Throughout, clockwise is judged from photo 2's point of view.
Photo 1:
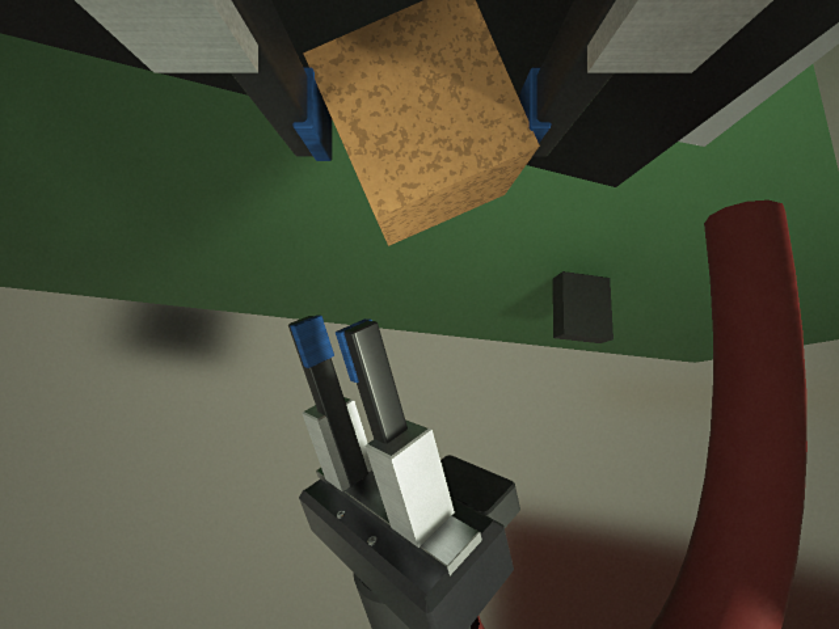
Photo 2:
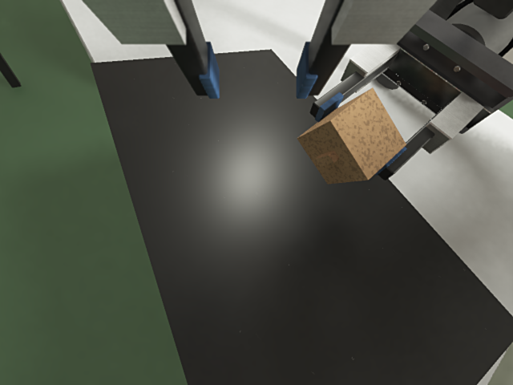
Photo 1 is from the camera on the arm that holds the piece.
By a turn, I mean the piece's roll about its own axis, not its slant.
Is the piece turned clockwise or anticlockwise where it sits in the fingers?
clockwise
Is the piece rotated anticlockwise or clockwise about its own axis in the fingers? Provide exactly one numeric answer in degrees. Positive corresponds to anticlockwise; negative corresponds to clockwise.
-24
